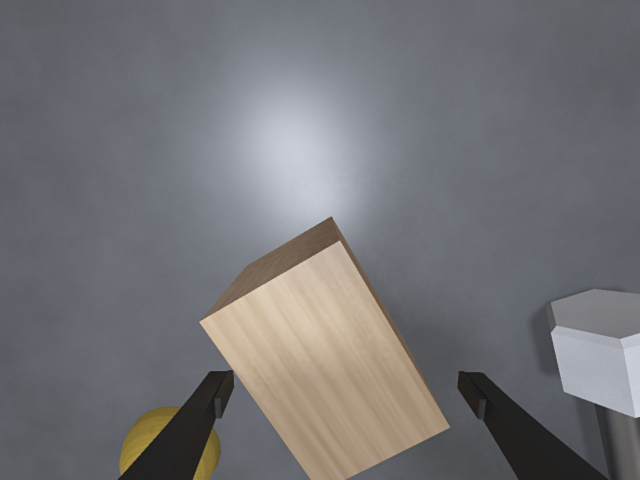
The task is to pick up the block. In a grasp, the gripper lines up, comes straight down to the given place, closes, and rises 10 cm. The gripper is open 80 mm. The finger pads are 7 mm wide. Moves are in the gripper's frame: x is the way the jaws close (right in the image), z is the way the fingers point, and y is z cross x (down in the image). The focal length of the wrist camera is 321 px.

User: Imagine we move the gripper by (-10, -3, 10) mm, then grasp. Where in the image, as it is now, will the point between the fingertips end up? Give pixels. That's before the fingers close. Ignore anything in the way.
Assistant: (318, 355)

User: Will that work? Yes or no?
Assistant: Yes

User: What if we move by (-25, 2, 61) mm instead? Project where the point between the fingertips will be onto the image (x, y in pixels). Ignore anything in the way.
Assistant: (290, 313)
